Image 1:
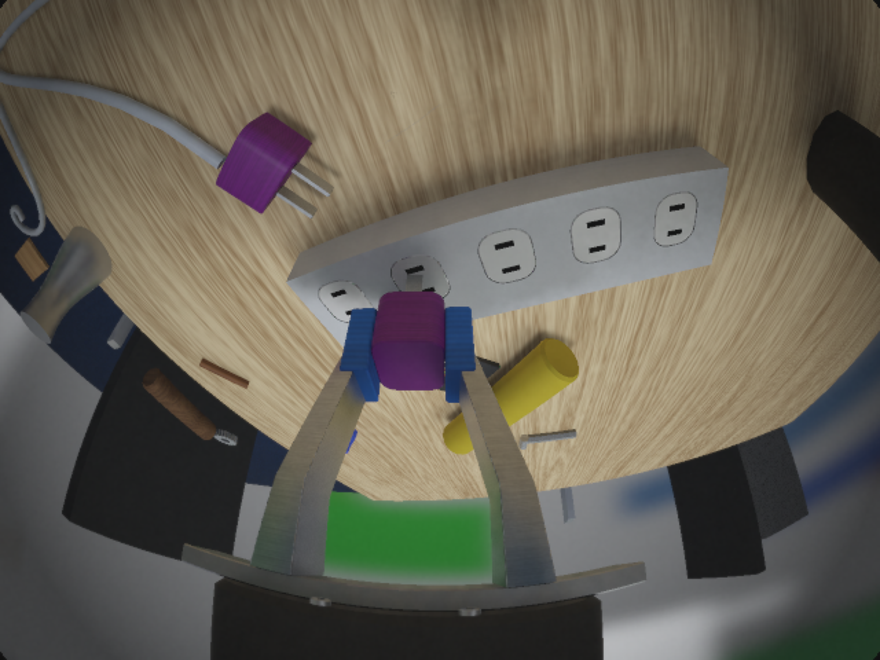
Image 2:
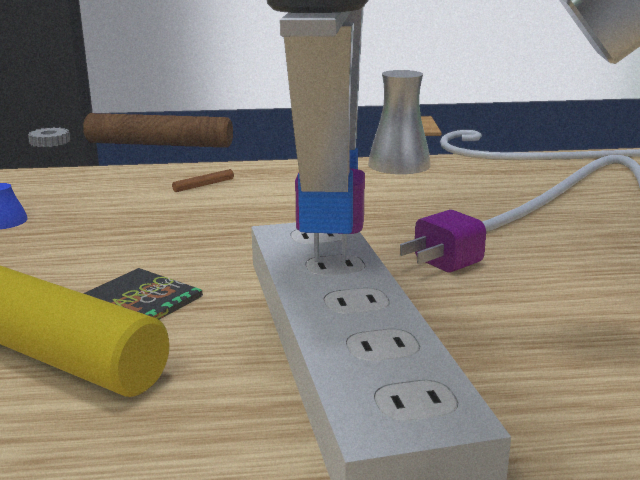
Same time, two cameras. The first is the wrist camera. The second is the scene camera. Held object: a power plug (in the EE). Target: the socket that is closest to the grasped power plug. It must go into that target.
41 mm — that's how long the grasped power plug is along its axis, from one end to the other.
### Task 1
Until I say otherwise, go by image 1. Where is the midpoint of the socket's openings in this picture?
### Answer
[420, 280]
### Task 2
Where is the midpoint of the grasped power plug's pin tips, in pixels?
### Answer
[416, 287]
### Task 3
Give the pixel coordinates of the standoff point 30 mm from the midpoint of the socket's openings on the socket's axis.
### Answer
[417, 337]
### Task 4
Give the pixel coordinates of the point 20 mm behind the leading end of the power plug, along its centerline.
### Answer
[413, 323]
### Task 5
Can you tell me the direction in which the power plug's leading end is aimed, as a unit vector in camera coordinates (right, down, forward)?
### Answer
[0.01, -0.76, 0.65]
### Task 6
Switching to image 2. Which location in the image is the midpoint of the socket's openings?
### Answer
[335, 264]
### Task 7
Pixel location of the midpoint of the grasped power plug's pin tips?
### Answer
[330, 260]
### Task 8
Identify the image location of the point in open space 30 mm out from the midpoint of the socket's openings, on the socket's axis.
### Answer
[335, 203]
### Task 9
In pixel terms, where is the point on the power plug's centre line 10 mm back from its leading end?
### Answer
[330, 240]
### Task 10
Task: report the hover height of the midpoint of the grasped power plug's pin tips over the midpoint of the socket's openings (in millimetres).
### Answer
1.2
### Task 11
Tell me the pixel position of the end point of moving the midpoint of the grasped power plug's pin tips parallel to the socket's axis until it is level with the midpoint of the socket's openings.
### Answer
[330, 262]
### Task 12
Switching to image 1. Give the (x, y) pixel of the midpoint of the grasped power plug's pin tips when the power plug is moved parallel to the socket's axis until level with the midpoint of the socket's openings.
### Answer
[416, 285]
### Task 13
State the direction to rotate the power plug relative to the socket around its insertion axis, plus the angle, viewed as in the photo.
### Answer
counterclockwise, 19°
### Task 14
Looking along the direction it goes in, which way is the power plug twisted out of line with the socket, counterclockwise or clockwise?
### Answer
It's twisted 19° clockwise out of line.
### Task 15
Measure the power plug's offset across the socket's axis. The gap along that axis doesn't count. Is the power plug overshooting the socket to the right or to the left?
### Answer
left
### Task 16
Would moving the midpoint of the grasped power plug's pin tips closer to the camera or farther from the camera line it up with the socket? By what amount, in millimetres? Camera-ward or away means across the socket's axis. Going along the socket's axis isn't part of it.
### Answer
2.7 mm closer
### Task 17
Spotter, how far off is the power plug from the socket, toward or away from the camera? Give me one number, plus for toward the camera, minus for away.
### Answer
-2.7 mm
